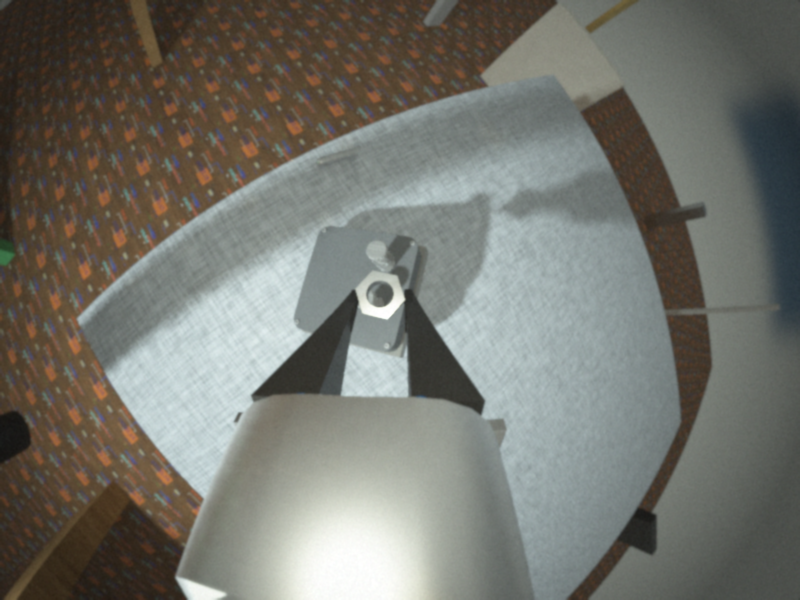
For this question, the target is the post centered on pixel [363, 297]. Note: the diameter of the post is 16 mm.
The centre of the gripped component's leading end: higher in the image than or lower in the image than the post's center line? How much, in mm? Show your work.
Leading end at [381, 296], post at [363, 297]
Gap along the axis ≈ 22.0 mm
Pushed straight on, it lands at [389, 303]
Its miss has a component of 7.1 px toward the bottom of the picture
Scale that way ≈ 1.4 px/mm
Offset = 7.1 / 1.4 = 5.1 mm
So: 5.1 mm lower
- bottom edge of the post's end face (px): [362, 307]
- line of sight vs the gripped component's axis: 8°
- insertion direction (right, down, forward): [0.19, 0.20, 0.96]
